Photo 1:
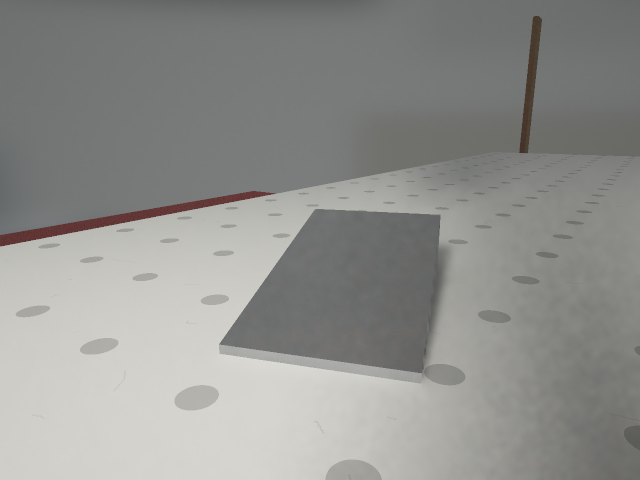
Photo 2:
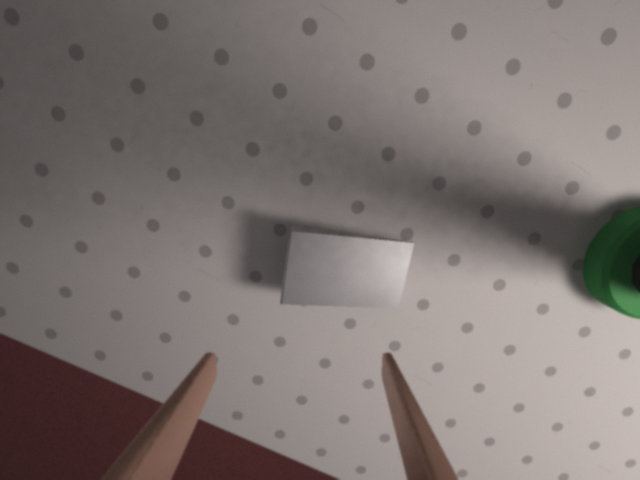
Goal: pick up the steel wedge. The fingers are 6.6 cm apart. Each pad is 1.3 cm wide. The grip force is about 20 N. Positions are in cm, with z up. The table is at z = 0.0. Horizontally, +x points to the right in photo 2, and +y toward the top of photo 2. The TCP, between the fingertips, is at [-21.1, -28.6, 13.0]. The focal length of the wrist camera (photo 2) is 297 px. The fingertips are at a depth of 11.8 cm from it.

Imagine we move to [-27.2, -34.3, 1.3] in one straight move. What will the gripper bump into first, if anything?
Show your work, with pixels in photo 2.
Path of the gripper's tip: [298, 364] to [238, 330]
Height above the table: 13.0 cm to 1.3 cm
Nothing is in the way.
Answer: Nothing

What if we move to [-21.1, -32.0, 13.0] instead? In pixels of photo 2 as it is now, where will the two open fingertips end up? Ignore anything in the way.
[223, 432] and [377, 433]

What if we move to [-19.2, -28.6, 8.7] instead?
[279, 311] and [401, 311]

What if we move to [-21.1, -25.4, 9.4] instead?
[236, 259] and [371, 259]

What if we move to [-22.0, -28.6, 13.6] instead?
[189, 373] and [362, 373]
